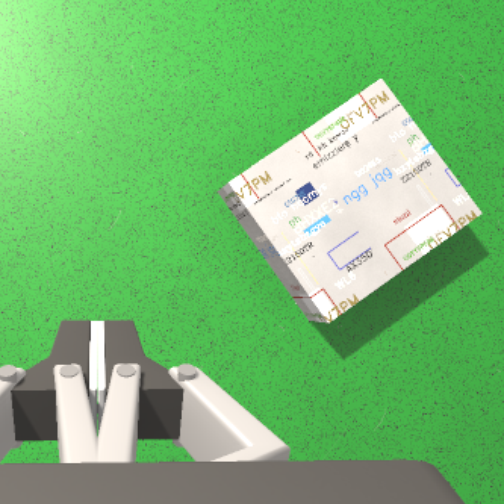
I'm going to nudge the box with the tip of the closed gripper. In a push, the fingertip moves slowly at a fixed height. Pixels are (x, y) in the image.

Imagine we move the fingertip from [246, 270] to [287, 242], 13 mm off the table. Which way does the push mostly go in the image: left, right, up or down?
right

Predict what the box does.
It slides along with almost no turn.
